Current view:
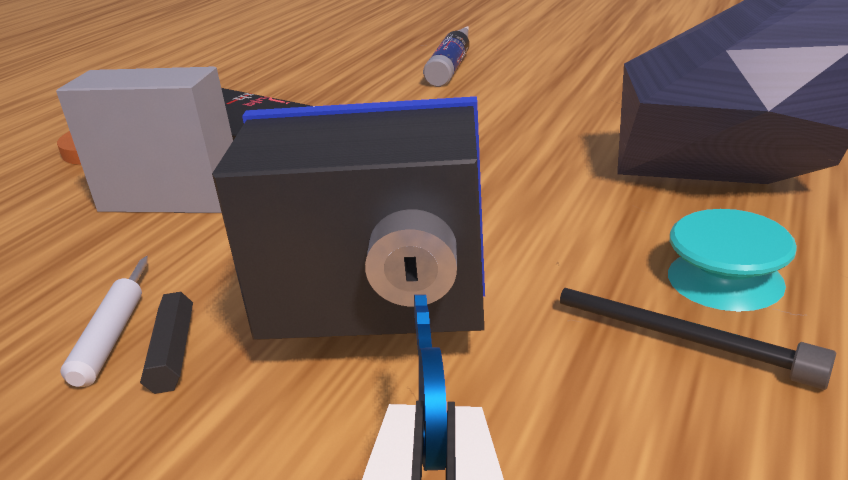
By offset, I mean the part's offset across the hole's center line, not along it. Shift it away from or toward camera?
Toward
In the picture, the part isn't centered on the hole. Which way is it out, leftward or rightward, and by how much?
Rightward, 2.4 mm
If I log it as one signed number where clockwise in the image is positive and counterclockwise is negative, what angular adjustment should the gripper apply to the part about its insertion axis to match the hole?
-5°
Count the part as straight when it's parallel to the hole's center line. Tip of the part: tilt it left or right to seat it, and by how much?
Right by 6°
